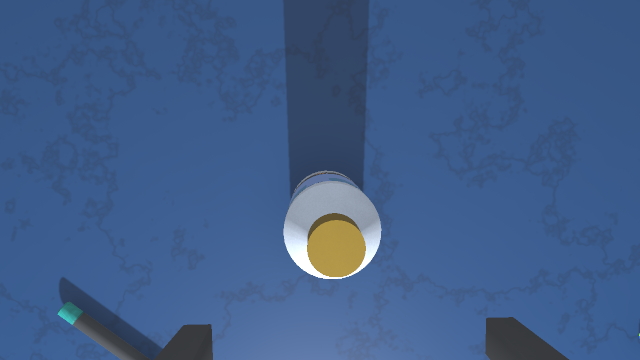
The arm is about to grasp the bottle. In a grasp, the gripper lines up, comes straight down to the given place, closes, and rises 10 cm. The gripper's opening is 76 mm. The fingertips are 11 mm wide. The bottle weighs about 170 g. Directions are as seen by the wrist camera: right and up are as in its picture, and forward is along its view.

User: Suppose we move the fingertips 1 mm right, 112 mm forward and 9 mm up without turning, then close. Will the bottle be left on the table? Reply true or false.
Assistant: false
